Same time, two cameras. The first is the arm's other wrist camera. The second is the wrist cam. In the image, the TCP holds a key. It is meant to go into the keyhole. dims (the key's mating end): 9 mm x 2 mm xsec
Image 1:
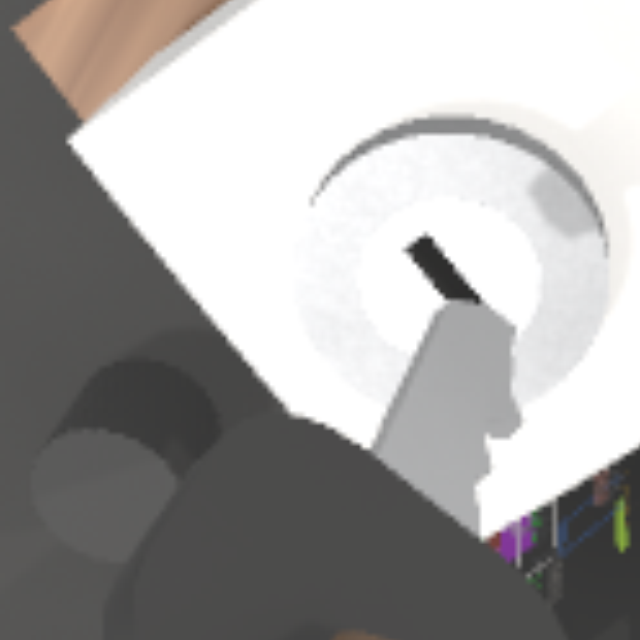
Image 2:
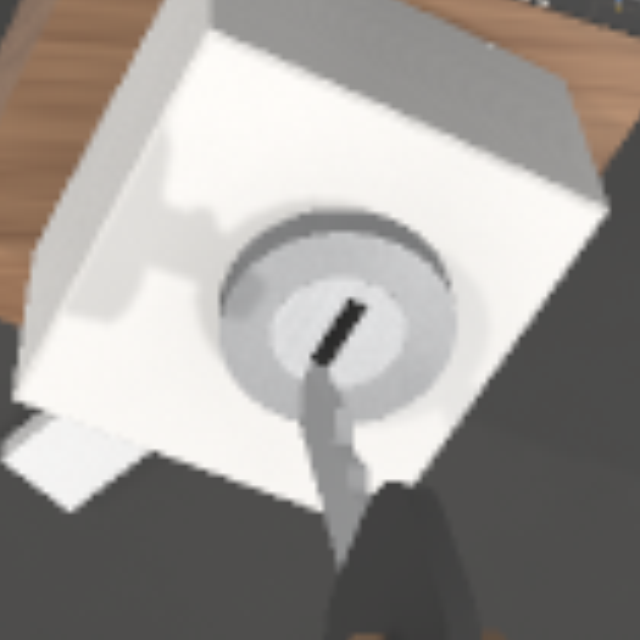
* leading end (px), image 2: (315, 374)
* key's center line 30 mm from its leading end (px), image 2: (377, 589)

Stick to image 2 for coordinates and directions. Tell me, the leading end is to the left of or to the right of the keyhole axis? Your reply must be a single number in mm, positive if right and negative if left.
-3

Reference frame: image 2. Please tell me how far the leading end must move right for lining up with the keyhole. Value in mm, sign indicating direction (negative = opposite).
3

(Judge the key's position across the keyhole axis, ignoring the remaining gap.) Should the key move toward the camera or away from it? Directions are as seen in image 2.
away

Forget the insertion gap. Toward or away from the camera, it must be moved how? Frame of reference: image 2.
Away from the camera
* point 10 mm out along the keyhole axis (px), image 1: (440, 333)
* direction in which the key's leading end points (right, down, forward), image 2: [-0.25, -0.66, 0.71]

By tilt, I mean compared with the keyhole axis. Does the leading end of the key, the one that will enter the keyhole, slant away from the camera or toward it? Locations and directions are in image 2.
toward

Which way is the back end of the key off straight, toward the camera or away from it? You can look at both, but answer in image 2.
Away from the camera, by 6°.
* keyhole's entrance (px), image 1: (449, 282)
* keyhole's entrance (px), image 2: (338, 333)
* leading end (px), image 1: (495, 325)

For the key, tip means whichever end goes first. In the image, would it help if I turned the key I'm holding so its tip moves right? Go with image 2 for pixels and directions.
Yes

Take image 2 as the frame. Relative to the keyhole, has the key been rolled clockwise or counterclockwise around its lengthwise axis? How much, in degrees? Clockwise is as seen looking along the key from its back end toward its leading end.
counterclockwise, 12 degrees

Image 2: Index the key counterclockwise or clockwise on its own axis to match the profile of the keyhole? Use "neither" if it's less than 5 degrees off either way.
clockwise
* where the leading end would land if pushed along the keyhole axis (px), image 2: (309, 310)
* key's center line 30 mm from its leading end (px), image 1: (397, 569)
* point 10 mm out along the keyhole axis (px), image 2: (343, 388)
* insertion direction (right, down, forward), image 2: [-0.11, -0.60, 0.79]
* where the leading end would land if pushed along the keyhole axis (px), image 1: (500, 267)

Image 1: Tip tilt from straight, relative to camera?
6° toward the camera.

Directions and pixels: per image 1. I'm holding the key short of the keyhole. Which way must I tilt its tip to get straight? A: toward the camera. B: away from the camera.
B

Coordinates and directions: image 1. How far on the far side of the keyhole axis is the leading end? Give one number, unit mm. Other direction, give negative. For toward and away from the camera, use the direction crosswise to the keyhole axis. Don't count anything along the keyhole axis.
-2

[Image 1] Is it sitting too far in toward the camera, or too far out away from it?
Too far in toward the camera
